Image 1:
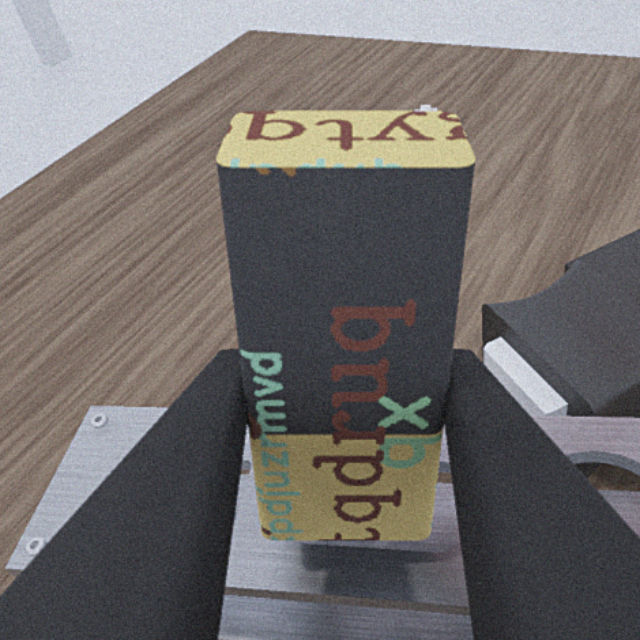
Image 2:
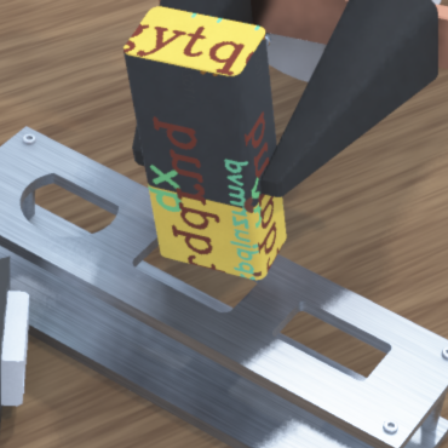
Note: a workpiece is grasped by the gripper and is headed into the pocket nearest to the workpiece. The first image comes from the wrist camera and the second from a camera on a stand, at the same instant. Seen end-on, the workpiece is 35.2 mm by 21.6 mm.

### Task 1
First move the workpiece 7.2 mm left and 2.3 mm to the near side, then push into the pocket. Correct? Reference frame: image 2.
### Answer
No. Tilt the workpiece's upper end 11 deg right and 4 deg to the far side, pivoting on its tip. Twist it 9 deg clockwise, as seen from its upper end. Then make that move, and push it straight in.
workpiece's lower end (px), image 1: [345, 498]
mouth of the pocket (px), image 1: [378, 501]
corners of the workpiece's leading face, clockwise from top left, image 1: [269, 460], [422, 460], [432, 541], [259, 541]
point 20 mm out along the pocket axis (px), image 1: [366, 450]
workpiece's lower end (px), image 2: [223, 244]
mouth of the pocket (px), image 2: [196, 269]
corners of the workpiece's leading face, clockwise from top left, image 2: [186, 208], [289, 233], [262, 282], [157, 256]
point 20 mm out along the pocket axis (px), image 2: [202, 222]
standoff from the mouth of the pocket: 9.8 mm
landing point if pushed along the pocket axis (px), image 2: [220, 267]
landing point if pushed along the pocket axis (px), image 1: [352, 521]
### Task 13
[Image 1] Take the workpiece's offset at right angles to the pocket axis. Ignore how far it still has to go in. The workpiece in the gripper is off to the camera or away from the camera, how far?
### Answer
To the camera, 3.2 mm.
